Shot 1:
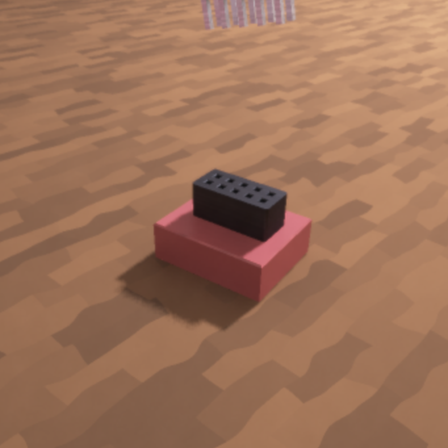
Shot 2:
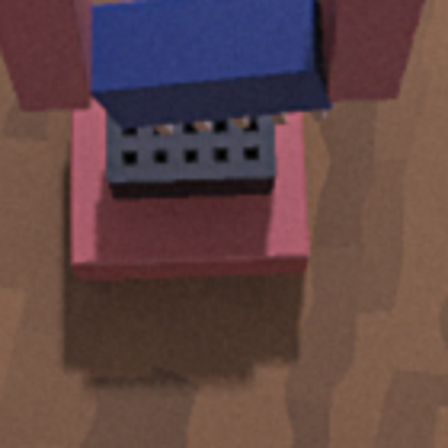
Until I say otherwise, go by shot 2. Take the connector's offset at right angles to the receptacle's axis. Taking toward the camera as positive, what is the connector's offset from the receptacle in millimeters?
10.5 mm
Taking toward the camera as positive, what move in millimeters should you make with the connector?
-10.5 mm
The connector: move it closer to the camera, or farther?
Farther
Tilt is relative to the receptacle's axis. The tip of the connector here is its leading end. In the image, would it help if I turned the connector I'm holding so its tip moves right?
No
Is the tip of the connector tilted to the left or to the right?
The tip is tilted to the right.
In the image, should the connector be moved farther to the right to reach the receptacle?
No
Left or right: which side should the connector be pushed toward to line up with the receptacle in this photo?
left
